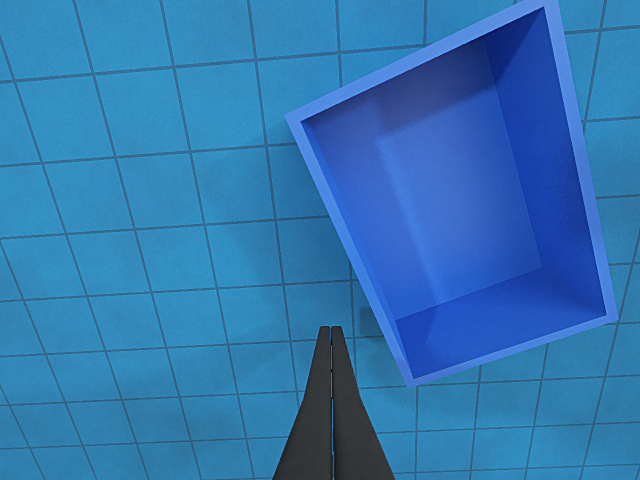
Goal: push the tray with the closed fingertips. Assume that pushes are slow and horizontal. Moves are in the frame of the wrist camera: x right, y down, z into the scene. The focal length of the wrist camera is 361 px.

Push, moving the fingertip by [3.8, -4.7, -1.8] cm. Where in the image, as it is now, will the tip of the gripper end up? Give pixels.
[420, 243]

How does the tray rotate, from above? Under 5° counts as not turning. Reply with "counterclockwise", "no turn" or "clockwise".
no turn

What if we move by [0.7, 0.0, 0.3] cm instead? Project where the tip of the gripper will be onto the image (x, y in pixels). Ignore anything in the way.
[344, 339]

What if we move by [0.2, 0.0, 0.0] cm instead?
[335, 340]
